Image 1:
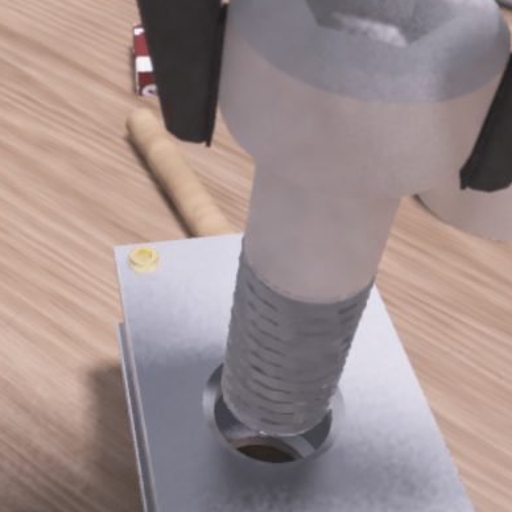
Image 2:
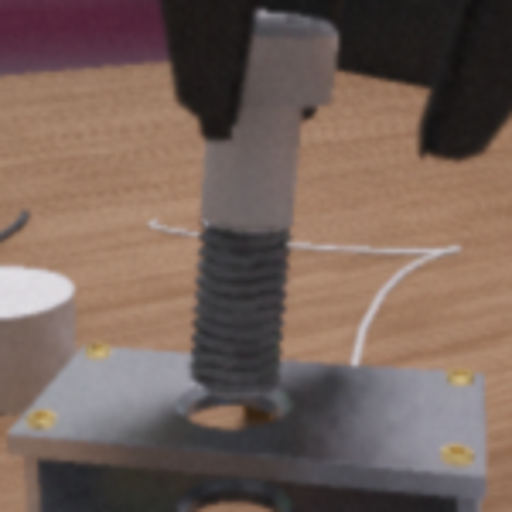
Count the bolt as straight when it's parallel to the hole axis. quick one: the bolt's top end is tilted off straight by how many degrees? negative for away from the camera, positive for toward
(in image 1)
+4°
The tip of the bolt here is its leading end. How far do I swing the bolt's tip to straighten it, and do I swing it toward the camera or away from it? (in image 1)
4°, toward the camera
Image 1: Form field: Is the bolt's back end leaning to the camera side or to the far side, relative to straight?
The back end leans 4° to the camera side.
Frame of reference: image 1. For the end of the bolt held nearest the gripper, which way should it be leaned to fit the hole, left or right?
left
